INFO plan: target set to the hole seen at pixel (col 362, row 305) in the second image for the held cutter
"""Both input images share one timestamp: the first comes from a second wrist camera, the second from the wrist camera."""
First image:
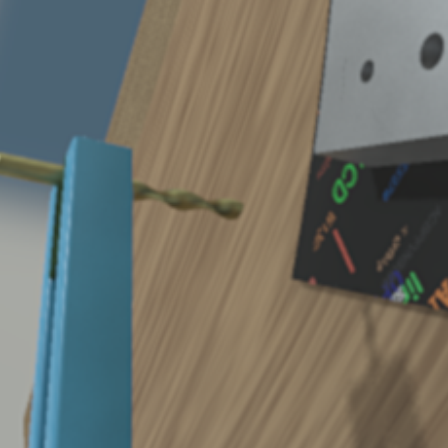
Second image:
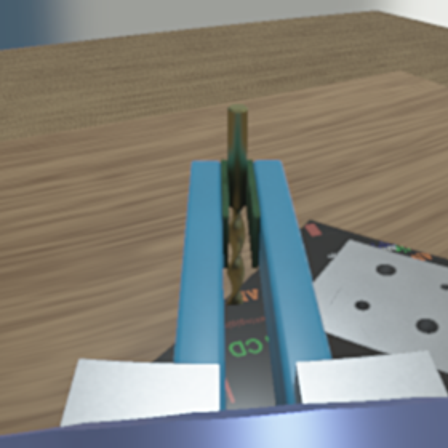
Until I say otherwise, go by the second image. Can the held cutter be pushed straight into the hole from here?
Not yet. Shift the held cutter 35.8 mm to the right and 18.7 mm further from the camera. Then guide it straight in.
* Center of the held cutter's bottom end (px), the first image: (239,211)
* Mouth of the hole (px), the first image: (367,71)
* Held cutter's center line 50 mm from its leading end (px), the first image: (20,168)
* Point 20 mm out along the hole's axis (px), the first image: (284,45)
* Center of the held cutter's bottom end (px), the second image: (234,303)
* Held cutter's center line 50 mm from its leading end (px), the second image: (237,130)
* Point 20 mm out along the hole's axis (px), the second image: (371,252)
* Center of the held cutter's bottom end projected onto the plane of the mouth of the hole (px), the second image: (234,336)
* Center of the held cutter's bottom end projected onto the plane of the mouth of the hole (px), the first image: (288,220)
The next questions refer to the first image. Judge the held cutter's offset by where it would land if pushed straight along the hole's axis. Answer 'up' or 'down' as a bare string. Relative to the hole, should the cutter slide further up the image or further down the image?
up
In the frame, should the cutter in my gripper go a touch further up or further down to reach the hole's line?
up
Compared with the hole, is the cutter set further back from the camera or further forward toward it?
Further back
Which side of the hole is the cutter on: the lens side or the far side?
the far side
